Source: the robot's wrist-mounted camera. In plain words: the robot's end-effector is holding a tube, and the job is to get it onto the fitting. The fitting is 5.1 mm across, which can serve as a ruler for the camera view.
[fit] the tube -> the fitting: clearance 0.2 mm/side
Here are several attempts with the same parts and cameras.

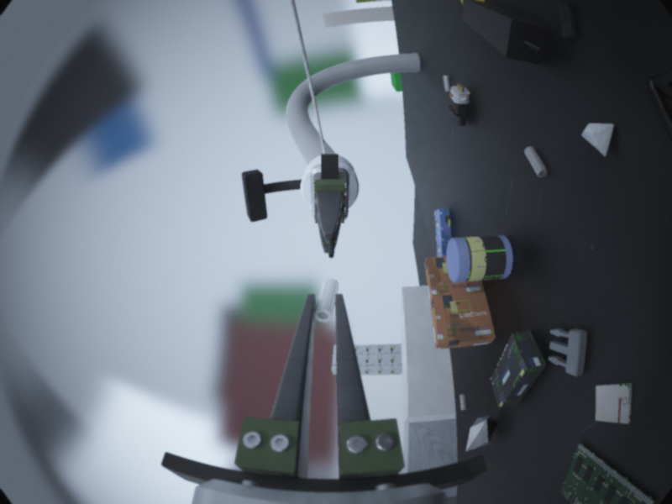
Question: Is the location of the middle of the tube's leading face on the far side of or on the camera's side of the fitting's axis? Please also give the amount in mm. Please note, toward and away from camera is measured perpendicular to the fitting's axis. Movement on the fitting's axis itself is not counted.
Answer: Far side, 1.3 mm
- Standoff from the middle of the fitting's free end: 30.3 mm

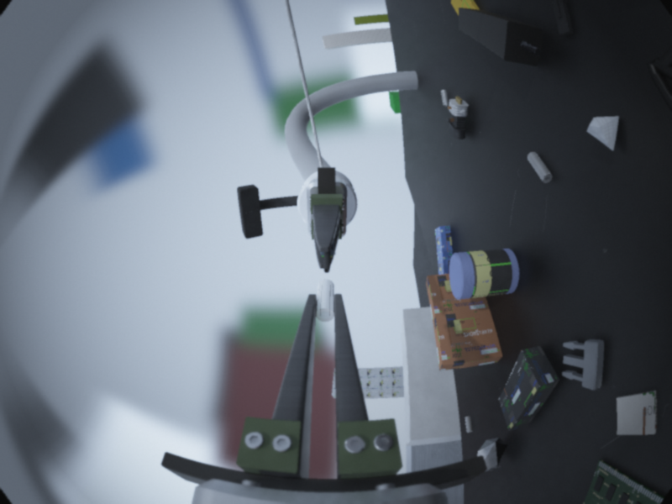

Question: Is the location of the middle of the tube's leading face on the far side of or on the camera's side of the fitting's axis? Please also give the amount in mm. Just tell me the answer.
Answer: Far side, 2.8 mm
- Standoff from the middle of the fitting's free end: 13.5 mm

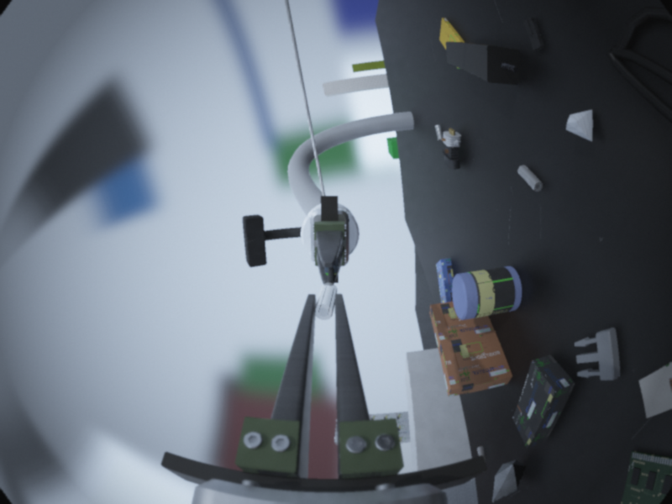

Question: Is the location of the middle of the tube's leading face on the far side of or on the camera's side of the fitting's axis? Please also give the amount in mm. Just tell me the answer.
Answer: Camera's side, 0.7 mm
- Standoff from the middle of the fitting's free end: 11.6 mm

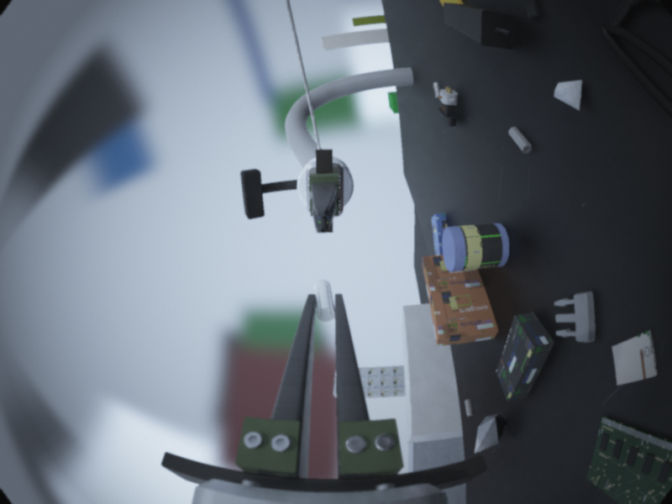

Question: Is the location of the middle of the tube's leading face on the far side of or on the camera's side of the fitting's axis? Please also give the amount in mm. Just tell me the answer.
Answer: Far side, 21.3 mm
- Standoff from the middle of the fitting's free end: 39.6 mm

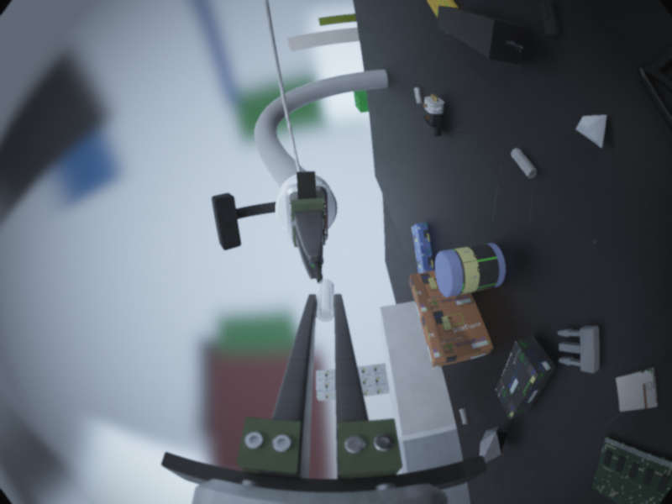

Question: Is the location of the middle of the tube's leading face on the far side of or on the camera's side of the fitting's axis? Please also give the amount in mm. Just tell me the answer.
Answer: Far side, 2.0 mm
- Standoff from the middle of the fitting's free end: 2.8 mm

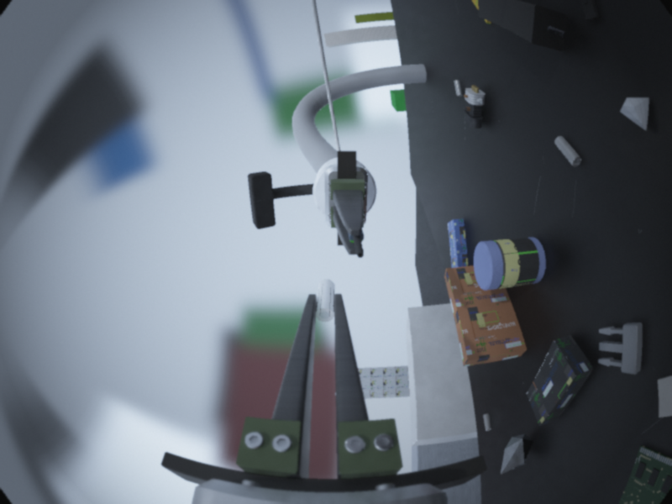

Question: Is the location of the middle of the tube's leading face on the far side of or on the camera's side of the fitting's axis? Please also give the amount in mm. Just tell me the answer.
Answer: Far side, 19.5 mm
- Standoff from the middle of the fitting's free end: 0.6 mm

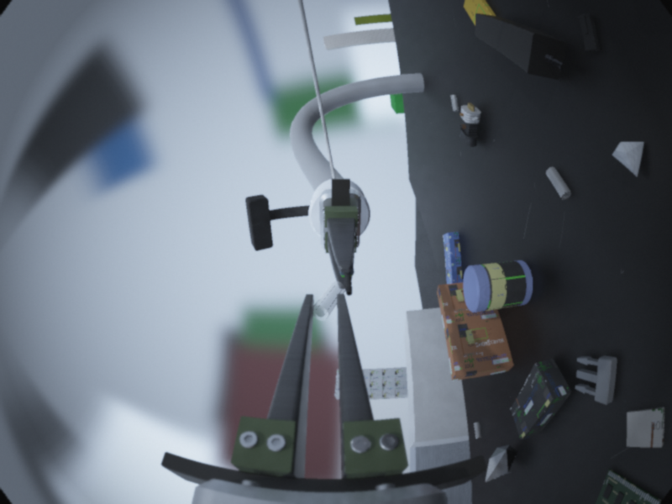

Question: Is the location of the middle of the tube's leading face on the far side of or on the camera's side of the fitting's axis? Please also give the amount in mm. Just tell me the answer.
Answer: Camera's side, 6.1 mm
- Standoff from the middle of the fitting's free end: 1.9 mm
